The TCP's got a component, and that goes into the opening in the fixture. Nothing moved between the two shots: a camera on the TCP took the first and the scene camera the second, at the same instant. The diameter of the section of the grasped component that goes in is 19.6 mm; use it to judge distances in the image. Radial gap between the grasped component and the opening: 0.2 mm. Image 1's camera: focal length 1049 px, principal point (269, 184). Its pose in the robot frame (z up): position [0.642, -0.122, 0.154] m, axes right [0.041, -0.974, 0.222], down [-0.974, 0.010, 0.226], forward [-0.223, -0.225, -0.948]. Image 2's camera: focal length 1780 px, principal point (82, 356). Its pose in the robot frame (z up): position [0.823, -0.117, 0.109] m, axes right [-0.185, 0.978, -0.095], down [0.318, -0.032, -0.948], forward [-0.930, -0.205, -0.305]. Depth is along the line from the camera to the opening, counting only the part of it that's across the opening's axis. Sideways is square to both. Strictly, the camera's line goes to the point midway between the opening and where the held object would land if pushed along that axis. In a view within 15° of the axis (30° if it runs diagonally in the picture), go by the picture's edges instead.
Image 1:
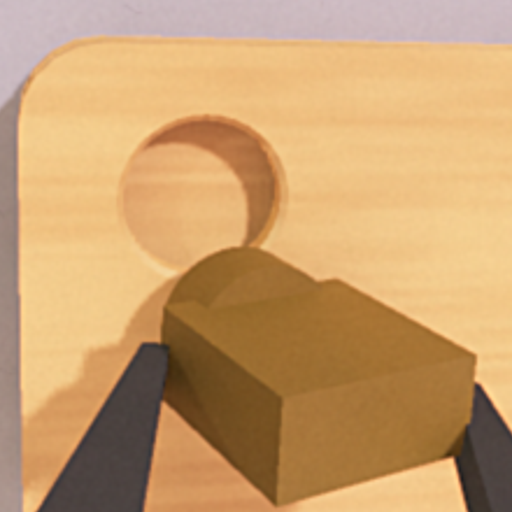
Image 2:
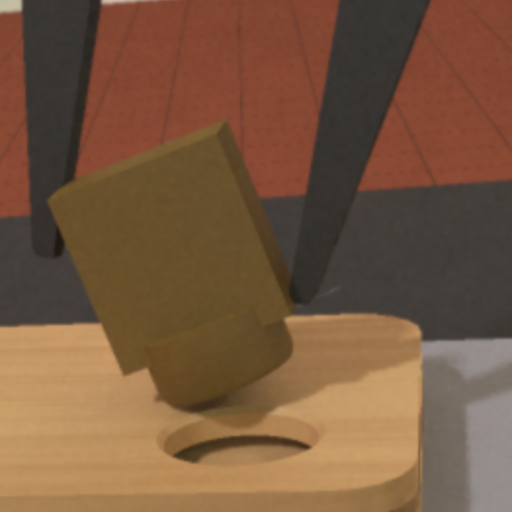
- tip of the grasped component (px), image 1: (227, 318)
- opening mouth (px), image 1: (204, 200)
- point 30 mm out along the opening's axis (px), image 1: (254, 274)
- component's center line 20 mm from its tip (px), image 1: (315, 381)
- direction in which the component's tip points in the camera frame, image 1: [-0.52, -0.24, 0.82]
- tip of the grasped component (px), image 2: (228, 375)
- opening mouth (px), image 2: (240, 434)
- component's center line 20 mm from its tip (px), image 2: (172, 241)
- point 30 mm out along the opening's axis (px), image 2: (223, 207)
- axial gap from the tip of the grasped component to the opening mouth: 3.1 mm
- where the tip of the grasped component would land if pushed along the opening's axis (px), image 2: (230, 396)
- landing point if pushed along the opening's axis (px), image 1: (223, 310)
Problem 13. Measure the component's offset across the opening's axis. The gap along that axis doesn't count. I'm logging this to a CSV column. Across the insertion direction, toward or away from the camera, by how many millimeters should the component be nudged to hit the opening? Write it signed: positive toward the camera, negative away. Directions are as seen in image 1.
13.9
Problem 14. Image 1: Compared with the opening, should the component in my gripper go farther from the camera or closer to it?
It should go closer to the camera.
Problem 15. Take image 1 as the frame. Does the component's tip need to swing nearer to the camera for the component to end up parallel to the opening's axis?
no
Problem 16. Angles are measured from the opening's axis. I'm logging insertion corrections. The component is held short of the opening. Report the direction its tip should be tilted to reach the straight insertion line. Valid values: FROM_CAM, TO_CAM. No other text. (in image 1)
FROM_CAM
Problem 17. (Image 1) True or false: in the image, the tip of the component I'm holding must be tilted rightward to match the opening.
True
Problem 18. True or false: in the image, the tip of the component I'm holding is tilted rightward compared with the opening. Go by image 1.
False
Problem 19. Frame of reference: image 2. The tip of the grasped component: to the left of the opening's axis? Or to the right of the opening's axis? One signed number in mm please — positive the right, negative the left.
-1.0
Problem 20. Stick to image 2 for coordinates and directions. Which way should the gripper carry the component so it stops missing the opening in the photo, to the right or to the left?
It should carry it to the right.
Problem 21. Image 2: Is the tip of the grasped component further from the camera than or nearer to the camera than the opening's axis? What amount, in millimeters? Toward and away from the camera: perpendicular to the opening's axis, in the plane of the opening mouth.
14.8 mm further
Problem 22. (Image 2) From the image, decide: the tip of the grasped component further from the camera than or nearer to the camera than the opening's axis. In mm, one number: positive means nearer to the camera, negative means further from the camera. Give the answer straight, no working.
-14.8
